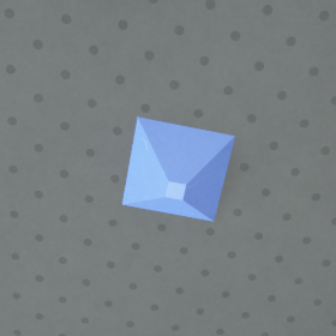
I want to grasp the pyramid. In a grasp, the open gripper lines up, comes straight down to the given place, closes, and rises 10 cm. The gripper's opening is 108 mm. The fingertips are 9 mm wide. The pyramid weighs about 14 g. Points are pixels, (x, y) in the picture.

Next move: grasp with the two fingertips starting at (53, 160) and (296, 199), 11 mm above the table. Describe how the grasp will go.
It slips out of the fingers as they lift.
